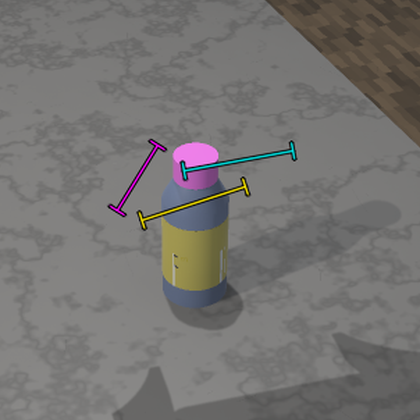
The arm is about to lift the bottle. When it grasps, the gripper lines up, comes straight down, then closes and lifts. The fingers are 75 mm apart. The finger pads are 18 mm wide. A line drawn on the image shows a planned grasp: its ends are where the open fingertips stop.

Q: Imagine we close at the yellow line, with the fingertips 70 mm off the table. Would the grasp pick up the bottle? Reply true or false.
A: true
